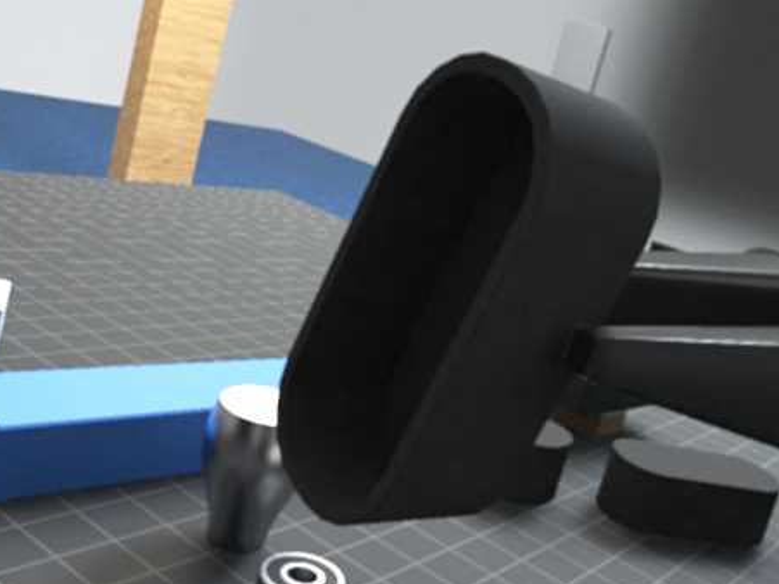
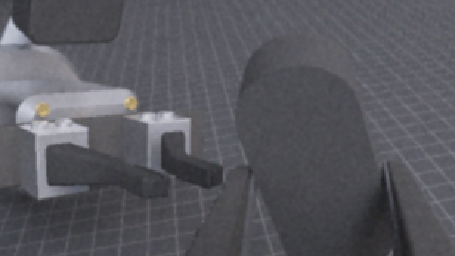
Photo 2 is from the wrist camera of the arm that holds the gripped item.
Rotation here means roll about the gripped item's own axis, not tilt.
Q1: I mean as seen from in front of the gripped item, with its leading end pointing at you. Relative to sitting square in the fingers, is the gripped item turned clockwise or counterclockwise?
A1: clockwise
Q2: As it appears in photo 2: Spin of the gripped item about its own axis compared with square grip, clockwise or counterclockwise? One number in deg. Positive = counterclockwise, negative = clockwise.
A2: 14
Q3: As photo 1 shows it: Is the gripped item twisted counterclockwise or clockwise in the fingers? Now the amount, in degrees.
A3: clockwise, 14 deg
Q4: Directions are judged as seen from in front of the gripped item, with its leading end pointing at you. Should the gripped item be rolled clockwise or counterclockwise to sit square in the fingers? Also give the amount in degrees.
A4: counterclockwise, 14 deg
